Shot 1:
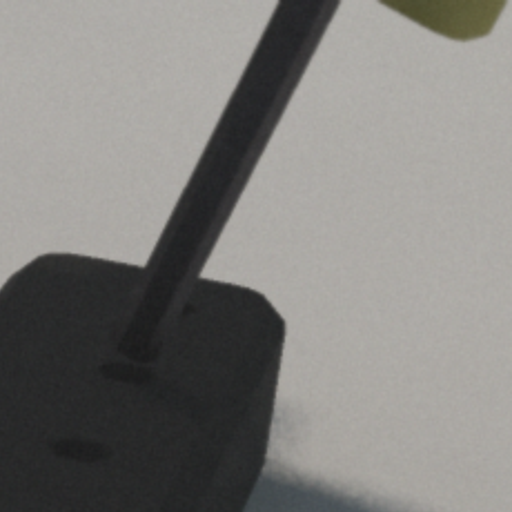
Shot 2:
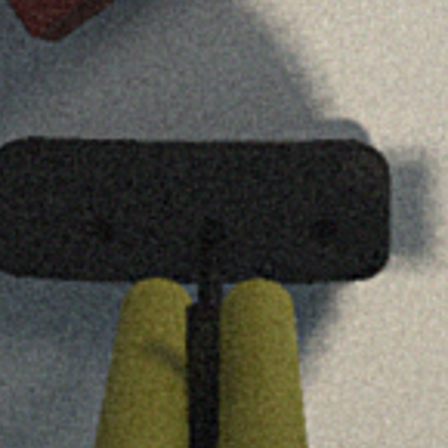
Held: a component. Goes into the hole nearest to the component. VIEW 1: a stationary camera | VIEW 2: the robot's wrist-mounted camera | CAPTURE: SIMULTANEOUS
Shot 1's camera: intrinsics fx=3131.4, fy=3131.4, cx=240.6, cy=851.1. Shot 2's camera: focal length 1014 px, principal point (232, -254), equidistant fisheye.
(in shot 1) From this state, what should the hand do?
Tilt the component's tail end 18° left and 3° away from the camera, pivoting on its leading end. Then slide it straight in.
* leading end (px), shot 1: (131, 351)
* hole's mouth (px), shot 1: (128, 373)
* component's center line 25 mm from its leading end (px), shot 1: (289, 42)
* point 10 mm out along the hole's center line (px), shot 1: (146, 238)
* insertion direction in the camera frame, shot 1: [-0.14, 0.88, 0.46]
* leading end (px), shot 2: (212, 234)
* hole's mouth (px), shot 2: (212, 233)
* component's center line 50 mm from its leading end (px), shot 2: (204, 441)
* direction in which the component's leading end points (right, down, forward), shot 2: [0.00, 0.00, 1.00]
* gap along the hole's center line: 2 mm
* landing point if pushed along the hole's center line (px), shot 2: (212, 233)
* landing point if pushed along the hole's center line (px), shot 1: (128, 373)
